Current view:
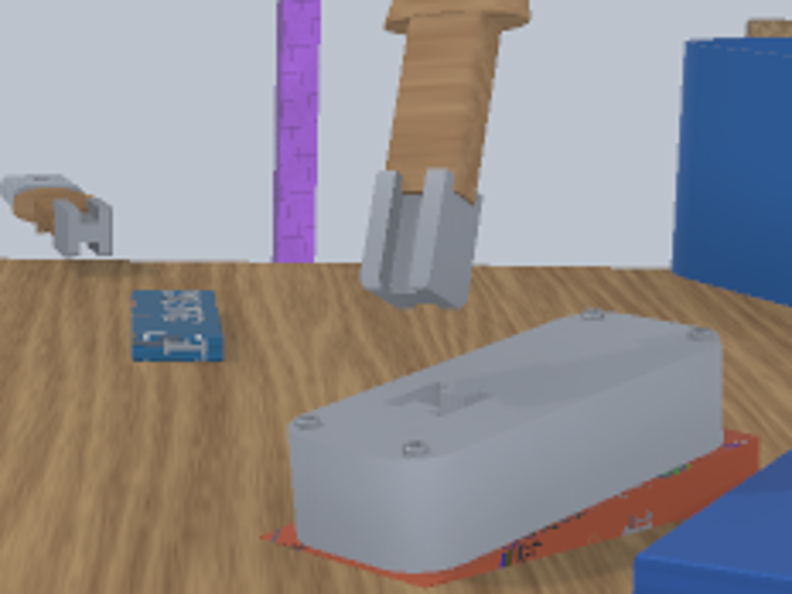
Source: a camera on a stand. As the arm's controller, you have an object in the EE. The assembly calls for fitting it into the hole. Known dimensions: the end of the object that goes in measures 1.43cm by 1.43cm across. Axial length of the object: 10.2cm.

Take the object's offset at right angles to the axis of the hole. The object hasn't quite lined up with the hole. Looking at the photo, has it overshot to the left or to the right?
It has overshot to the left.

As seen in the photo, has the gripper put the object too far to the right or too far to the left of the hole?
It has put it too far to the left.

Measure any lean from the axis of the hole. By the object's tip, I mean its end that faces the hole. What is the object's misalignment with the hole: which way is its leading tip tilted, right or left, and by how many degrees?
Left, 12 degrees

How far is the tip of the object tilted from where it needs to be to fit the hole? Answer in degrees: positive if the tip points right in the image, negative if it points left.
-12°

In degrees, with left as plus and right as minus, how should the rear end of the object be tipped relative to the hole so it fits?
+12°

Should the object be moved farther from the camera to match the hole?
No

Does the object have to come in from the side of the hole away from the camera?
Yes

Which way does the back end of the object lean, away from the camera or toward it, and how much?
Away from the camera, 31 degrees.

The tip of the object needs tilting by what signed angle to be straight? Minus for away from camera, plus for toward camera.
-31°

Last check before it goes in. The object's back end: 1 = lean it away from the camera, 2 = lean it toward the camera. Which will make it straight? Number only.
2
